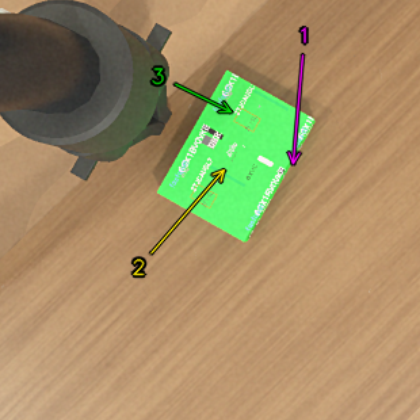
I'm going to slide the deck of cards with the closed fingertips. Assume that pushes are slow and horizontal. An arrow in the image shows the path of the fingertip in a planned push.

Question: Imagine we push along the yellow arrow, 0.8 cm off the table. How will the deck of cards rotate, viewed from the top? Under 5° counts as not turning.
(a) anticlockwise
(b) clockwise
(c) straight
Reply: c
